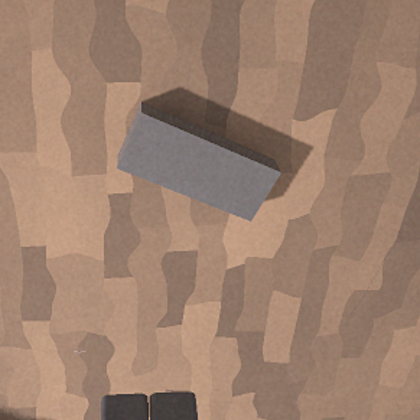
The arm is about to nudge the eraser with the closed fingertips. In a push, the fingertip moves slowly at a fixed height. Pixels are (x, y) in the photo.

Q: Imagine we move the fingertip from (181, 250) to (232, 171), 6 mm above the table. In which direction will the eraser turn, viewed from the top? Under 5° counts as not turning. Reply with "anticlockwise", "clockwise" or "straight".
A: anticlockwise
